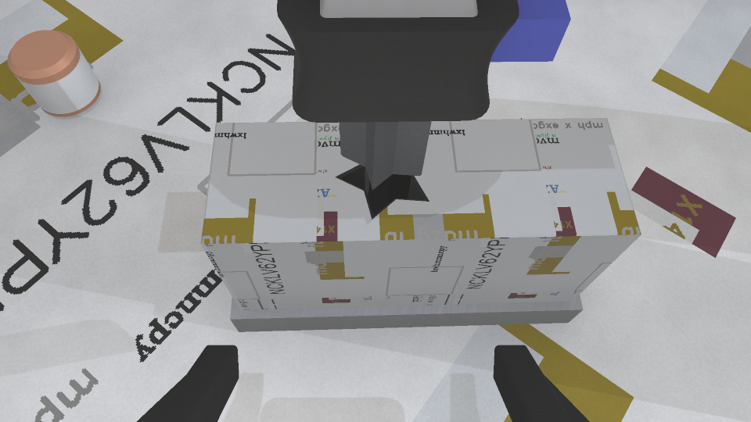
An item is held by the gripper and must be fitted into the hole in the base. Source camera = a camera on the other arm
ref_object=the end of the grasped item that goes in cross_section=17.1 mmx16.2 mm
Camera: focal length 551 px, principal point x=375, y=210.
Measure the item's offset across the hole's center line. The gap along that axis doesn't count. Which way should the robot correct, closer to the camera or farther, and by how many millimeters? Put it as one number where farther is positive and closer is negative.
+7.2 mm
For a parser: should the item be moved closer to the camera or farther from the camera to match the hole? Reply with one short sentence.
It should be moved farther from the camera.
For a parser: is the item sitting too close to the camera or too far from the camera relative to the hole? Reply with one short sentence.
It is too close to the camera.
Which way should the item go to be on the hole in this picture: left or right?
right
